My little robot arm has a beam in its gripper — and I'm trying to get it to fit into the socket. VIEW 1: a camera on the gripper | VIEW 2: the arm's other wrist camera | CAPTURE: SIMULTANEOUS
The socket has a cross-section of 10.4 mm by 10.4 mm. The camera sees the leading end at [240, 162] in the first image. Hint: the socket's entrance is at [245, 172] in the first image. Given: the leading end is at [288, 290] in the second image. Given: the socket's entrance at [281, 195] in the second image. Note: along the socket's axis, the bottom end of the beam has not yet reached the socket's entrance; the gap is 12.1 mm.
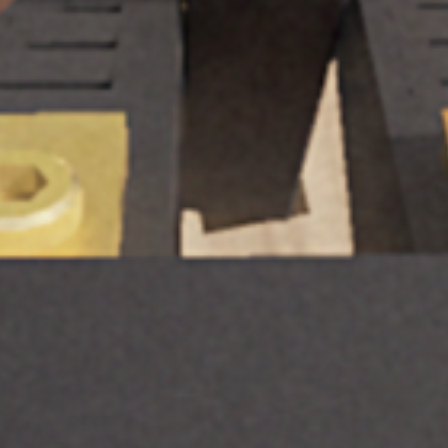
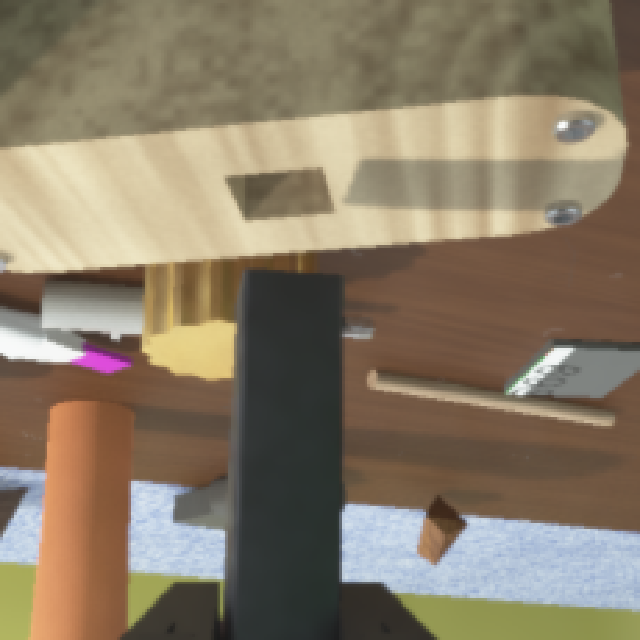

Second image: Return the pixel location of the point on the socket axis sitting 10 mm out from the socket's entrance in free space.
[281, 281]

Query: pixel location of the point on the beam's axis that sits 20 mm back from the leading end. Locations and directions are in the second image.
[283, 484]

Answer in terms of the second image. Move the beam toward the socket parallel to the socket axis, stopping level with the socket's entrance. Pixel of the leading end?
[288, 184]

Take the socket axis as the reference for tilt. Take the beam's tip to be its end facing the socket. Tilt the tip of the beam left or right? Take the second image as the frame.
Left

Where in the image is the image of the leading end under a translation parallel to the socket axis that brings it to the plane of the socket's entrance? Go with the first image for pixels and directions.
[239, 196]

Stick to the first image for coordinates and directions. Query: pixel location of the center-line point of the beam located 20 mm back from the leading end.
[250, 91]

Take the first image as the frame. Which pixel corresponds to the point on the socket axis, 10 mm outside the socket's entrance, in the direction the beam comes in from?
[247, 142]

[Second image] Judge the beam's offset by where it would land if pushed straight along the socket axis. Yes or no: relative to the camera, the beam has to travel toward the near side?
No

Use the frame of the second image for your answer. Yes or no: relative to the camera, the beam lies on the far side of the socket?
No

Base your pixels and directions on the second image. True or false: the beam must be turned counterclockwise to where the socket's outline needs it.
True

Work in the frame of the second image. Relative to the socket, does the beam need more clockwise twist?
No.

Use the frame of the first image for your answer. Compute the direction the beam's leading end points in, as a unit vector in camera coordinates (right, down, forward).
[0.00, 0.40, 0.92]

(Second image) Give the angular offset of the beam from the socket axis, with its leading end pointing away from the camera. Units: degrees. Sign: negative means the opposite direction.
0

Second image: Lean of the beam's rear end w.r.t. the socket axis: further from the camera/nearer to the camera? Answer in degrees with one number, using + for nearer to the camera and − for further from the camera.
0

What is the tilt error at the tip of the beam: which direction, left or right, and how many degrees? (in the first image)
Left, 2°
